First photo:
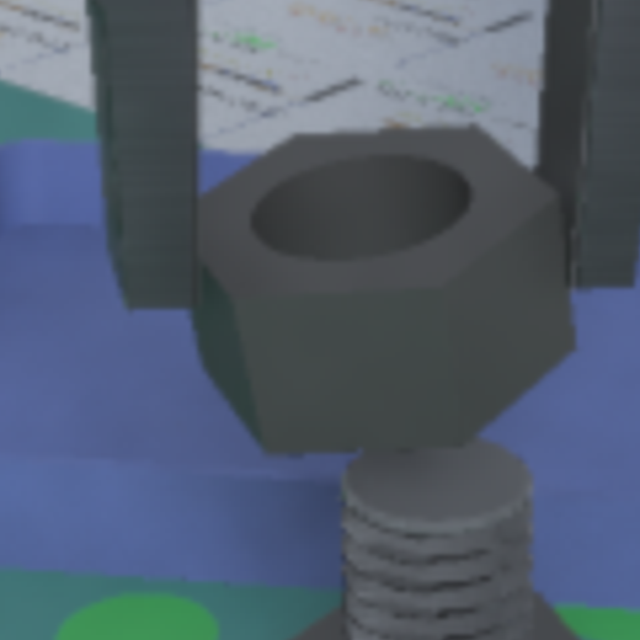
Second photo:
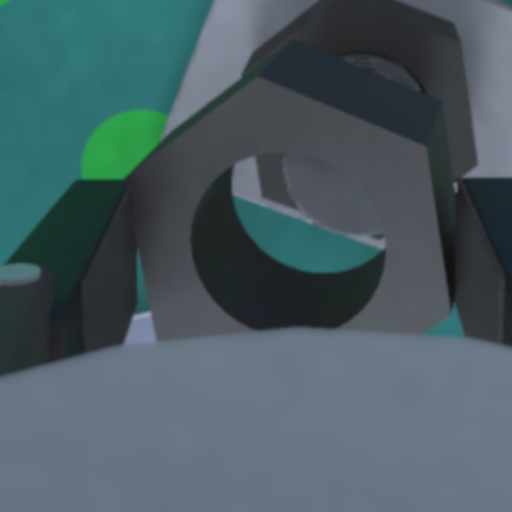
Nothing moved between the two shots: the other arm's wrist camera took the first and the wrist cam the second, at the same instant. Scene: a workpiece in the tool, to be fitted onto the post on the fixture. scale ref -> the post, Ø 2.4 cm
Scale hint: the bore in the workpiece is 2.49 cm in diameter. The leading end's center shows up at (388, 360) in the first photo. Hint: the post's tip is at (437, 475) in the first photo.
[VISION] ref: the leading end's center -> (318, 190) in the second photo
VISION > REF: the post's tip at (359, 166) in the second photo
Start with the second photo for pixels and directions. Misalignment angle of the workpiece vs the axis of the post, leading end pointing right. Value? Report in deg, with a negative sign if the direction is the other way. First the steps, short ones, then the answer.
Leading end at (318, 190)
20 mm back along its center line: (288, 245)
If it were straight, that would be at (311, 238)
The difference has a component of 22.9 px left
At about 8.02 px/mm, that's 22.9 / 8.02 = 2.9 mm
Its back end leans asin(2.9 / 20) = 8° that way, so its leading end points right
=> 8
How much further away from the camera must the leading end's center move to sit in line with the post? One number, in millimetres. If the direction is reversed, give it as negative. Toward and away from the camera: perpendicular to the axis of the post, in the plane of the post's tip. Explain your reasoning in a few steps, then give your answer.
The second photo: leading end at (318, 190), post at (359, 166)
The first photo: leading end at (388, 360), post at (437, 475)
Let g be the gap along the axis, d the offset away from the second photo's camera, and s the offset to the right in the second photo
s ≈ -5.6 mm
In the second photo it looks 3.6 mm out along the axis: 0.28 g + 0.96 d + 0.05 s = 3.6
In the first photo it looks 13.5 mm out along the axis: 0.87 g - 0.49 d + 0.08 s = 13.5
Solving: g = 15.7 mm, d = -0.5 mm
=> 0.5
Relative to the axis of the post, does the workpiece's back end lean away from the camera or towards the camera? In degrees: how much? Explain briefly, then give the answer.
Leading end at (318, 190)
20 mm back along its center line: (288, 245)
If it were straight, that would be at (311, 238)
The difference has a component of 9.2 px away from the camera
At about 7.62 px/mm, that's 9.2 / 7.62 = 1.2 mm
Its back end leans asin(1.2 / 20) = 3° that way, so its leading end points towards the camera
=> Away, 3°
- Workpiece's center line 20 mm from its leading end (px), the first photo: (362, 209)
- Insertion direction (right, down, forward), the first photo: [-0.05, 0.87, 0.48]
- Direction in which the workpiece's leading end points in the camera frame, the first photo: [0.08, 0.82, 0.56]
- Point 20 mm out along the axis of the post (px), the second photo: (357, 207)
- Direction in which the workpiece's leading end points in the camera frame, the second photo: [0.09, -0.21, 0.97]
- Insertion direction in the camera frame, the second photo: [-0.06, -0.17, 0.98]
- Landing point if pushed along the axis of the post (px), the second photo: (323, 159)
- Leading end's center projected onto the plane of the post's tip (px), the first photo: (390, 477)
